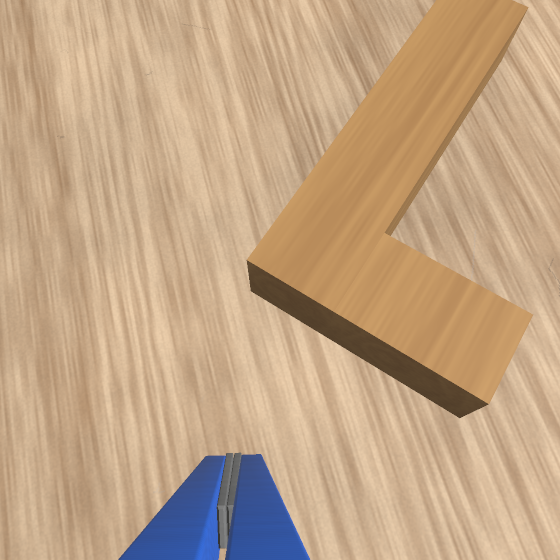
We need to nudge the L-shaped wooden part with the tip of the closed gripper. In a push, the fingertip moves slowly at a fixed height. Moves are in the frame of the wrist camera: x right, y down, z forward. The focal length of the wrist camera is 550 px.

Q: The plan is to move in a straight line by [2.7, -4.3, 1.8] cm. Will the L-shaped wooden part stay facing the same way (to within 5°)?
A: Yes

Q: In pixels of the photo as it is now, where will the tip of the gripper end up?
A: [341, 285]

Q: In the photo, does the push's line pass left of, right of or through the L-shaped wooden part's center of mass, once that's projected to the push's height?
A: Through it

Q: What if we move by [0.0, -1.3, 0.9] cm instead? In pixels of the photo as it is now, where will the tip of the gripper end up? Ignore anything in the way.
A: [237, 406]
